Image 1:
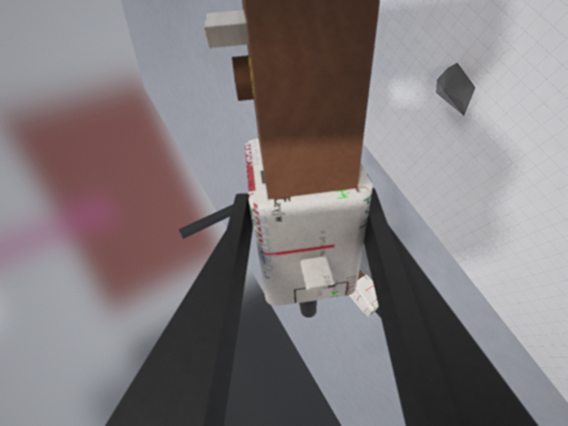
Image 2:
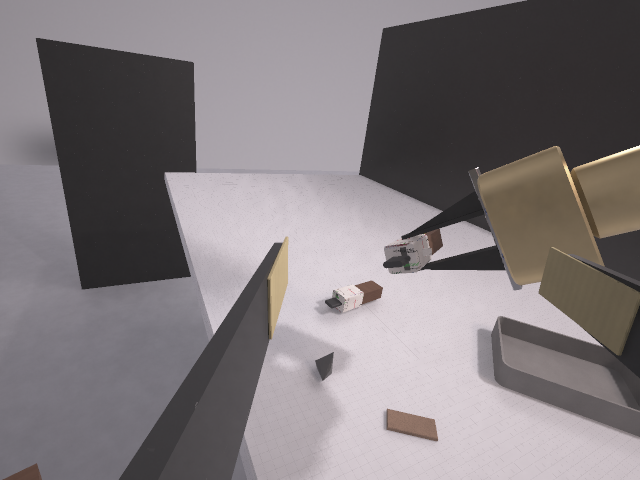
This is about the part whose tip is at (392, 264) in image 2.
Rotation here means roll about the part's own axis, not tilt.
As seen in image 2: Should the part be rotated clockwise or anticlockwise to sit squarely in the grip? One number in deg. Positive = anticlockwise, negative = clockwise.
9
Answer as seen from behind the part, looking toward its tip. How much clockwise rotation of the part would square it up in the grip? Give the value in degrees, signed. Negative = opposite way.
9
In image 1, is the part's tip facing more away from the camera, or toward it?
Away
